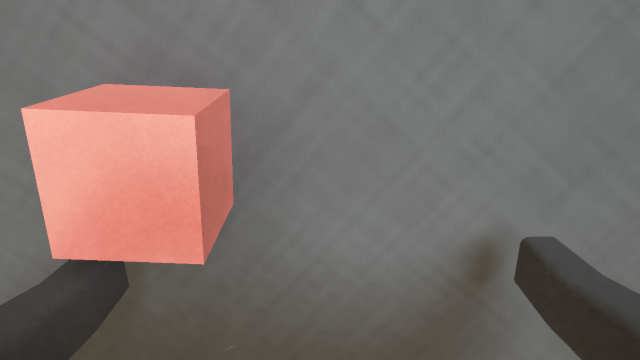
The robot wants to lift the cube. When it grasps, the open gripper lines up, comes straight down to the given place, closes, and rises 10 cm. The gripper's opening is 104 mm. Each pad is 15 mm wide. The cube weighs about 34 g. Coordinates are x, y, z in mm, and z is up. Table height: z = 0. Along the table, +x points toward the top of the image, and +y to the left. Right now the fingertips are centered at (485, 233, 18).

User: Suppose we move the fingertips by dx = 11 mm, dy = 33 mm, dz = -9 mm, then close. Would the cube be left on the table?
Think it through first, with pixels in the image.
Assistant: Open fingertips: (14, 213) and (389, 206)
Their height above the table: 8 mm
Way in: clear.
The fingers overlap it by 25 mm from their tips.
Width at the pads: 33 mm
Once gripped, the pads press on it head-on.
Weight: about 34 g
Center of mass: (149, 165), 15 mm horizontally from the middle of where it's gripped
The pads can hold that.
Answer: No
